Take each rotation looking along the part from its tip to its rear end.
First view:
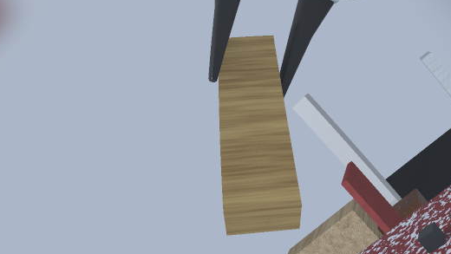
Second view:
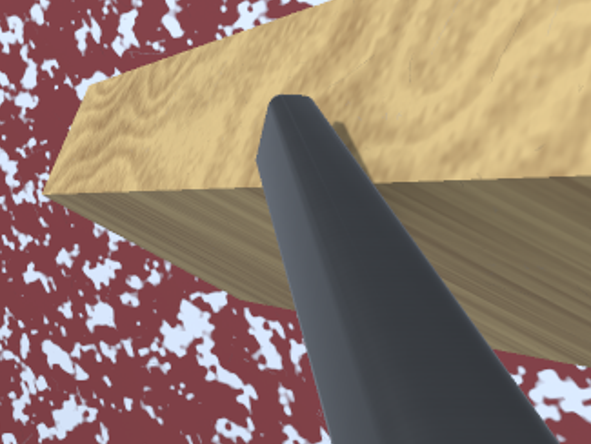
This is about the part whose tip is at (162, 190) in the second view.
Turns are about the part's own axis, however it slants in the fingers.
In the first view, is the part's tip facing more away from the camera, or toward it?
Toward
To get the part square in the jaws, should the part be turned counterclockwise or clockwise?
Clockwise
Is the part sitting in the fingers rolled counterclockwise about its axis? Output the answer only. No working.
Yes
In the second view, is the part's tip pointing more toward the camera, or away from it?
Away
